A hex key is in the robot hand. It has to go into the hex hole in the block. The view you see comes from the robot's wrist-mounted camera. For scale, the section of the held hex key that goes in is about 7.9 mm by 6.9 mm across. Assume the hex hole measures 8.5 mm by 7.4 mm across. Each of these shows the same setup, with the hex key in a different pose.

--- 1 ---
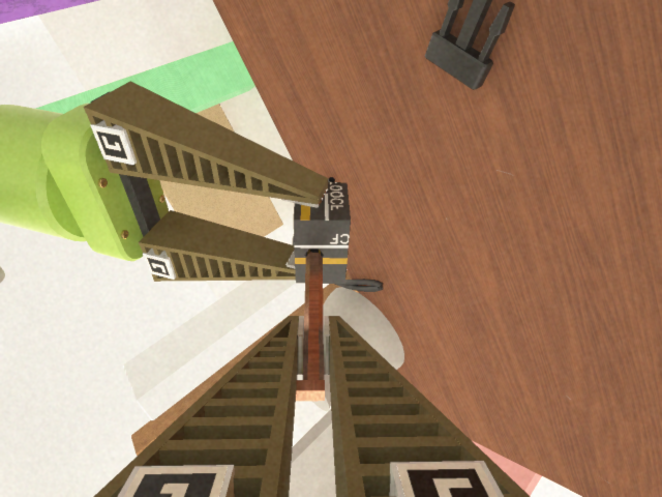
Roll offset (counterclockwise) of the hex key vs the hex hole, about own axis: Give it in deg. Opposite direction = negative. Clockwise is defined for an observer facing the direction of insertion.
0.0
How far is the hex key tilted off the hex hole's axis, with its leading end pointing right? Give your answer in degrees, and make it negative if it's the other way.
0.0
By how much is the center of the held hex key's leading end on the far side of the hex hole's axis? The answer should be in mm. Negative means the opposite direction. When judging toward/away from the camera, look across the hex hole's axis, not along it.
0.0
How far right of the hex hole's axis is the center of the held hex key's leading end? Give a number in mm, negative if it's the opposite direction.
0.0
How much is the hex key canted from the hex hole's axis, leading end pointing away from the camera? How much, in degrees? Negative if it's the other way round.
0.0
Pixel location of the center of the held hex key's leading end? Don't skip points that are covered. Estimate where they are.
(314, 256)
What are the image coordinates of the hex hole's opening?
(314, 255)

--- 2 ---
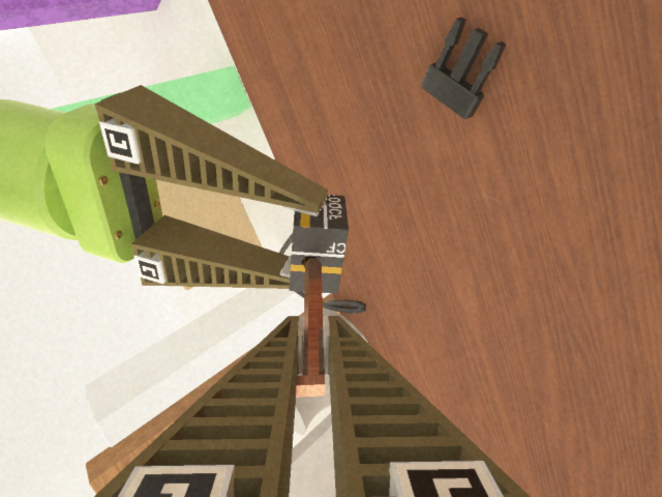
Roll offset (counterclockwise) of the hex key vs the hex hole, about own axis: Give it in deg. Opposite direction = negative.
6.6
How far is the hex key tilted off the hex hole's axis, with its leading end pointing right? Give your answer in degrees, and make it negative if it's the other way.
-0.1
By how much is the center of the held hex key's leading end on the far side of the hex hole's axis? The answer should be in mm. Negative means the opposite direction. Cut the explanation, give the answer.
-1.4
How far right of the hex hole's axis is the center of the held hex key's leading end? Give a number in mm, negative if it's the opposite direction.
1.5
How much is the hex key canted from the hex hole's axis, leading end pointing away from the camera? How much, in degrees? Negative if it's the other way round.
1.7
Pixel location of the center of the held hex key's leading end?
(313, 263)
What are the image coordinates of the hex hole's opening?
(310, 262)

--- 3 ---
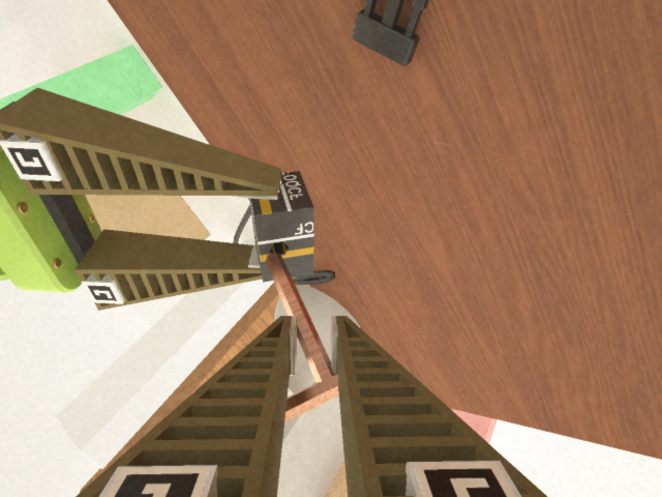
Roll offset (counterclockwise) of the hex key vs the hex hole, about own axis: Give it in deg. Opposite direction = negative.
12.4
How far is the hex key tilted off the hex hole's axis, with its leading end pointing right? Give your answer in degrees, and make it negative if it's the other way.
-8.0
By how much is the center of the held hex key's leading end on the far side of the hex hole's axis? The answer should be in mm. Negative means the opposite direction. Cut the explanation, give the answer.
3.2
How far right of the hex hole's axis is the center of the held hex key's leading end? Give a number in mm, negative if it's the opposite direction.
-3.9
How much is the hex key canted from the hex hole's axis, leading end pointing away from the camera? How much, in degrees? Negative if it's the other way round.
-4.8
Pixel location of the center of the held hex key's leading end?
(272, 257)
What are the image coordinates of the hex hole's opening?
(279, 249)

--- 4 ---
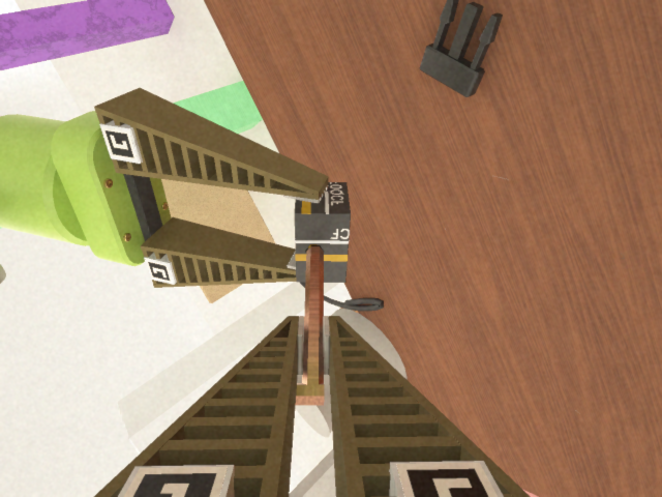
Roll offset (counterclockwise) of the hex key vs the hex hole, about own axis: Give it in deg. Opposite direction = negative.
0.0
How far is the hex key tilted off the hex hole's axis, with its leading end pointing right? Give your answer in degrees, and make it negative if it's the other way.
0.5
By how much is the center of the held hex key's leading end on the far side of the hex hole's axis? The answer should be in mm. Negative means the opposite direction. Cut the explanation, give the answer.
-3.9
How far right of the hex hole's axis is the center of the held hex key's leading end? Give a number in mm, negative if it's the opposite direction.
0.1
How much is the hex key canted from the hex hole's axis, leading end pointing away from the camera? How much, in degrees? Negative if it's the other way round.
-11.7
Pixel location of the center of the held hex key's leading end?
(315, 250)
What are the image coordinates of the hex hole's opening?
(314, 251)

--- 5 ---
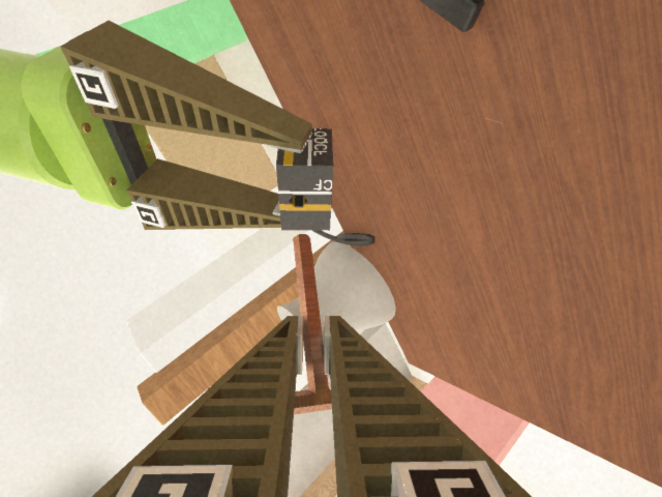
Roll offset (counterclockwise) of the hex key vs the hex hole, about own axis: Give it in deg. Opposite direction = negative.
-10.2
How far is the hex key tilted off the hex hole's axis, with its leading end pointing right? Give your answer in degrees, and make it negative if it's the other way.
-7.9
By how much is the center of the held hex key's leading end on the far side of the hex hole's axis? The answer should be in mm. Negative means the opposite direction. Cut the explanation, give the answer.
-2.4
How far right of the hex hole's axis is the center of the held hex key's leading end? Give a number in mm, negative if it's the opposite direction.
2.1
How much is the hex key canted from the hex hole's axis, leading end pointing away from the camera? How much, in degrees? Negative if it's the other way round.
-17.5
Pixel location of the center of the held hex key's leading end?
(301, 237)
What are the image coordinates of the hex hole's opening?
(298, 201)
